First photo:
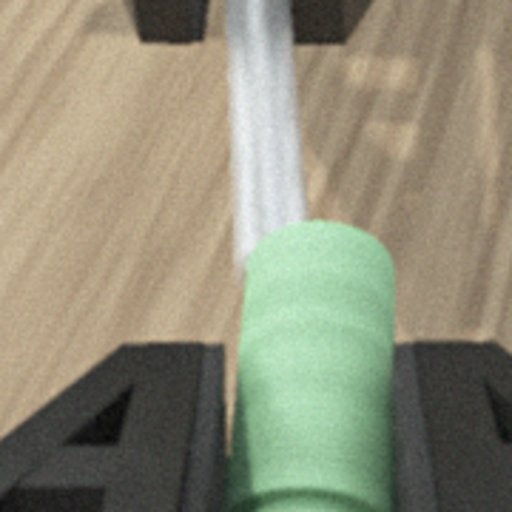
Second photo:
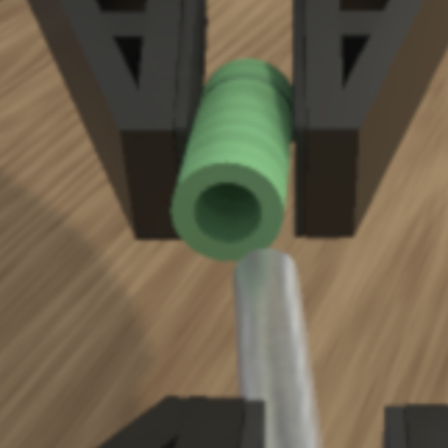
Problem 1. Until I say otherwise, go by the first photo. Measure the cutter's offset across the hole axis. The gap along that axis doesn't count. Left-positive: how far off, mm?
3 mm

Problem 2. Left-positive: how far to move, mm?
-3 mm

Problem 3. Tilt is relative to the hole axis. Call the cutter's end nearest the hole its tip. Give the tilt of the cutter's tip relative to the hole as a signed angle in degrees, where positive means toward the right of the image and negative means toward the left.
+7°

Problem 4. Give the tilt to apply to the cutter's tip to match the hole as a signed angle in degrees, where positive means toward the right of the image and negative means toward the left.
-7°

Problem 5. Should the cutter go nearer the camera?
Yes
